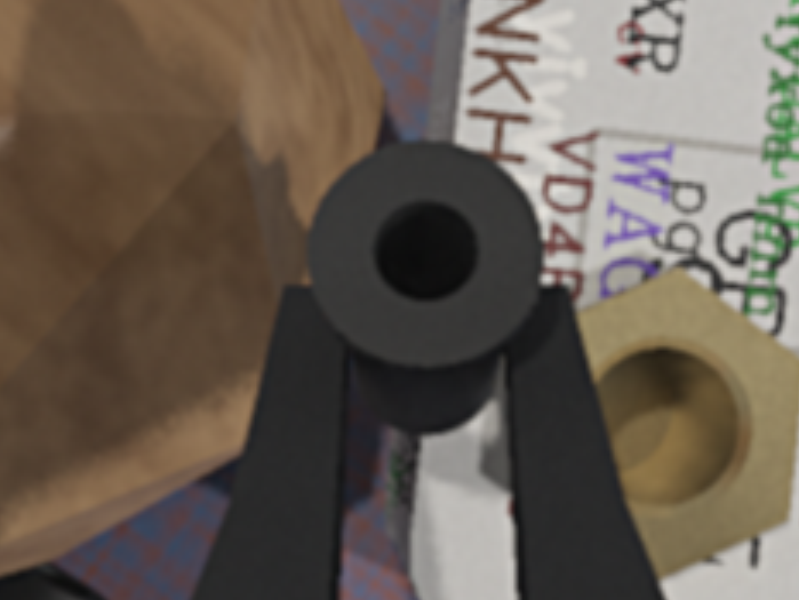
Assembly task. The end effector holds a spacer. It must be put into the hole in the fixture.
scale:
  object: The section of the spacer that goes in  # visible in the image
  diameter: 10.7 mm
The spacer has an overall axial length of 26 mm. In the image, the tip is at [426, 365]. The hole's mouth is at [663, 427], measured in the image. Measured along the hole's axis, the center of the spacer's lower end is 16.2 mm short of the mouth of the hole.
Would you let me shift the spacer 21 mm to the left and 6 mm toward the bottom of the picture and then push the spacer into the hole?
No. That move goes the wrong way. Swing the spacer's rear end 5 degrees to the right and 18 degrees toward the bottom of the picture, pivoting on its tip. Shift the spacer 21 mm to the right and 6 mm toward the bottom of the picture. Then guide it straight in.
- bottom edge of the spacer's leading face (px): [426, 436]
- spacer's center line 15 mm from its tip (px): [426, 305]
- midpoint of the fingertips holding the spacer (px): [426, 309]
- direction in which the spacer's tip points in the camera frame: [-0.01, 0.31, 0.95]
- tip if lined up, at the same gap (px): [710, 444]
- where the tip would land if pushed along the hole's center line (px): [408, 355]
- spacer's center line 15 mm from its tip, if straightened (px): [448, 376]
